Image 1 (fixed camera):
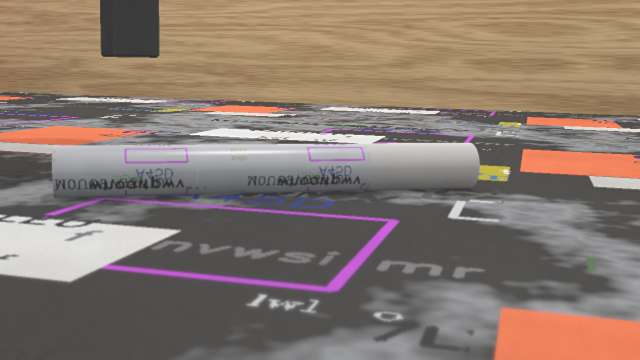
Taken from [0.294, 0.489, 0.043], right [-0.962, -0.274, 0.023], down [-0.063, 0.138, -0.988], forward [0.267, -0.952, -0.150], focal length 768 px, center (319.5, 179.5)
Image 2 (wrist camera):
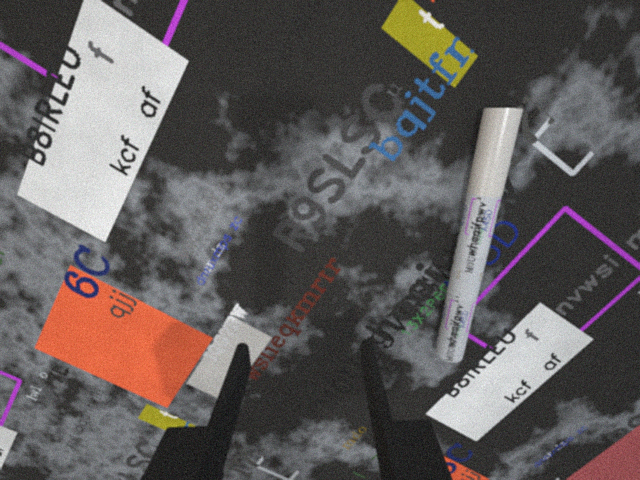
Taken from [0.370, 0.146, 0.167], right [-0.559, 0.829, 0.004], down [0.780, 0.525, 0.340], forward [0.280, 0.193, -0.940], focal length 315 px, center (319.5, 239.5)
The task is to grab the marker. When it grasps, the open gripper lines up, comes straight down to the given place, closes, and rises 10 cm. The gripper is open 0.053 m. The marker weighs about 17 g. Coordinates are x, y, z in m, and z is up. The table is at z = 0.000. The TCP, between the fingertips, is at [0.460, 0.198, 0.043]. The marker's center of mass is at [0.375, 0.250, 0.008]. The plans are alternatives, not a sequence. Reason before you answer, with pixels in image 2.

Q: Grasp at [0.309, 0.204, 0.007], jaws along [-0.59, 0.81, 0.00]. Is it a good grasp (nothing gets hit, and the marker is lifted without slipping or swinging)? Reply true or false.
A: Open fingertips: [441, 85] and [557, 80]
Their height above the table: 0.007 m
Way in: clear.
Between the pads: nothing. They close 0.002 m to the side of it.
Answer: false

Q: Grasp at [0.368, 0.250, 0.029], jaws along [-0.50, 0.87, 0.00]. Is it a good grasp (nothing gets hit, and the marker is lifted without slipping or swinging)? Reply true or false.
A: Open fingertips: [449, 247] and [558, 255]
Their height above the table: 0.029 m
Way in: clear.
Between the pads: nothing. They close 0.013 m short of it.
Answer: false

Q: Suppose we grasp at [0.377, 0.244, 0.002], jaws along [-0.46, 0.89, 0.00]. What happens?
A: Open fingertips: [411, 236] and [503, 246]
Their height above the table: 0.002 m
Way in: clear.
The fingers overlap it by 0.014 m from their tips.
Width at the pads: 0.016 m
Once gripped, the pads press on it head-on.
Weight: about 17 g
Center of mass: [472, 247], 0.001 m horizontally from the middle of where it's gripped
The pads can hold that.
Answer: It's held firmly, and lifts cleanly.

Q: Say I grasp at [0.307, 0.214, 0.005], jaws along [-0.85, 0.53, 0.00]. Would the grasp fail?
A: Open fingertips: [460, 117] and [572, 66]
Their height above the table: 0.005 m
Way in: clear.
The fingers overlap it by 0.011 m from their tips.
They meet a corner or a slope.
That's too steep for friction to hold.
Answer: Yes.

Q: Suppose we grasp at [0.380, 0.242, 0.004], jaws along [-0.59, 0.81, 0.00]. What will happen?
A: Open fingertips: [404, 245] and [500, 242]
Their height above the table: 0.004 m
Way in: clear.
The fingers overlap it by 0.012 m from their tips.
Width at the pads: 0.015 m
Once gripped, the pads press on it head-on.
Weight: about 17 g
Center of mass: [472, 247], 0.001 m horizontally from the middle of where it's gripped
The pads can hold that.
Answer: It's held firmly, and lifts cleanly.

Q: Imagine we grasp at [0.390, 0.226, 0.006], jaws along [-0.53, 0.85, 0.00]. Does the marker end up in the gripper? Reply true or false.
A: Open fingertips: [371, 242] and [467, 245]
Their height above the table: 0.006 m
Way in: a finger hits the marker at [482, 238].
Answer: false
